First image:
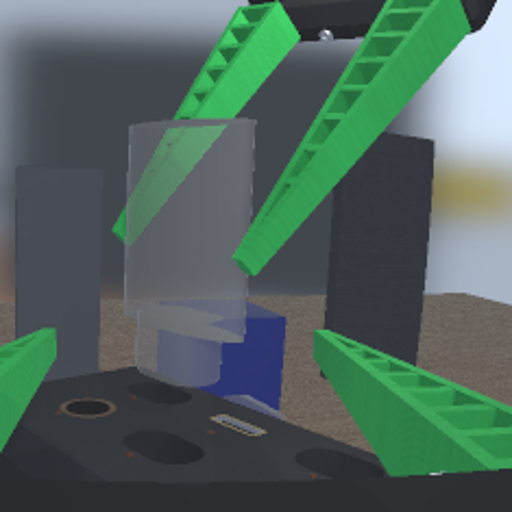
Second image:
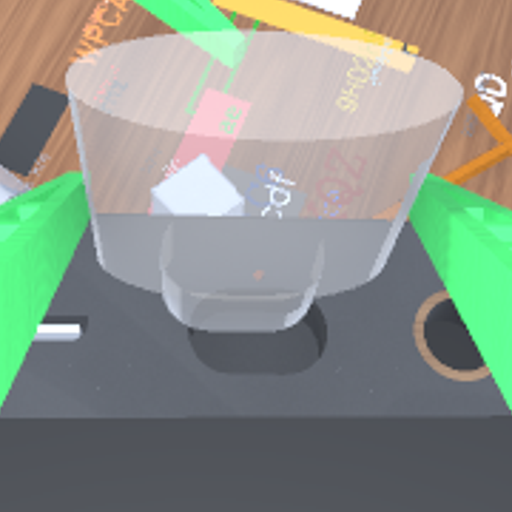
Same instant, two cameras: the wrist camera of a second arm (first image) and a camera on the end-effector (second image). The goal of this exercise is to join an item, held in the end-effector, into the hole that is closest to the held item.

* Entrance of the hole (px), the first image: [162, 446]
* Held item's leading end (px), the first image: [177, 373]
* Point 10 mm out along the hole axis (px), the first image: [163, 413]
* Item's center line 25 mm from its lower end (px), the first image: [180, 282]
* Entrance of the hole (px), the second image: [258, 330]
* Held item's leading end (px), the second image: [238, 288]
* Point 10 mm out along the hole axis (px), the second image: [262, 313]
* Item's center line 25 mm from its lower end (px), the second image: [246, 229]
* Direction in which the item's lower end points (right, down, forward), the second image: [-0.08, 0.48, 0.87]
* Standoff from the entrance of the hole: 0.023 m
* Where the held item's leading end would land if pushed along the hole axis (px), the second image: [231, 330]
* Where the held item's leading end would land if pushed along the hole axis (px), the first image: [174, 452]

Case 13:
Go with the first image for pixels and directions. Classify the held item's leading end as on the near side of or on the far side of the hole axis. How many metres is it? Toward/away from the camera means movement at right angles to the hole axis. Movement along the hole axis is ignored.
0.004 m to the near side
